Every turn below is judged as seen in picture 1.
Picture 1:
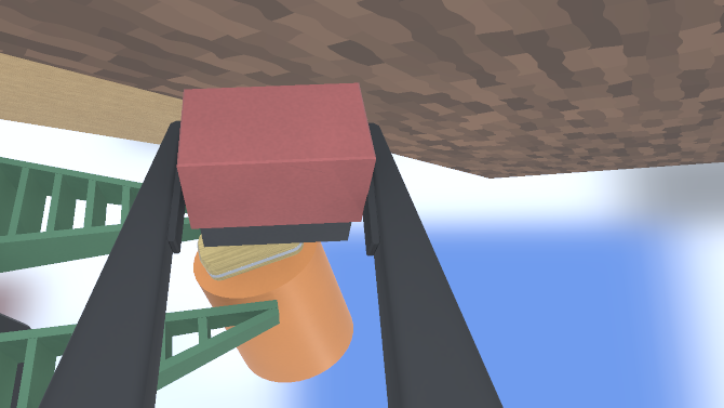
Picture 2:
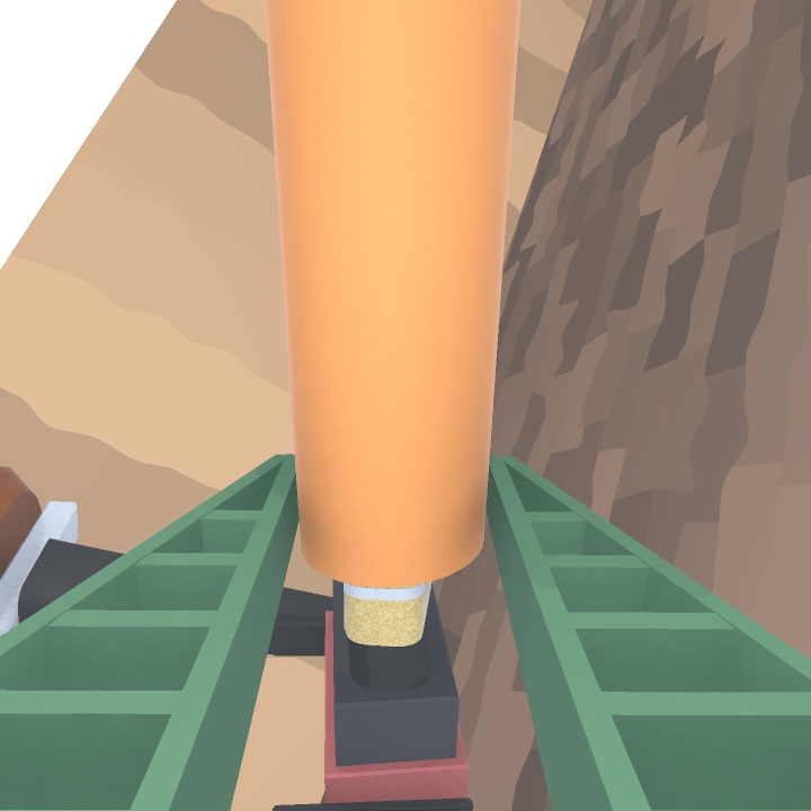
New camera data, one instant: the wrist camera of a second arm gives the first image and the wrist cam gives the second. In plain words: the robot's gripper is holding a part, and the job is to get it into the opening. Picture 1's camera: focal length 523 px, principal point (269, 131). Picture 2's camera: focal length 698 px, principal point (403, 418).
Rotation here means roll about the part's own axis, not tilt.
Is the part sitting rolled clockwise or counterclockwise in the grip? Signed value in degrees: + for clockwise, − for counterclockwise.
-7.1
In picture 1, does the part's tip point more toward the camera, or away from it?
toward
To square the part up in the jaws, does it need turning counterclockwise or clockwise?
clockwise
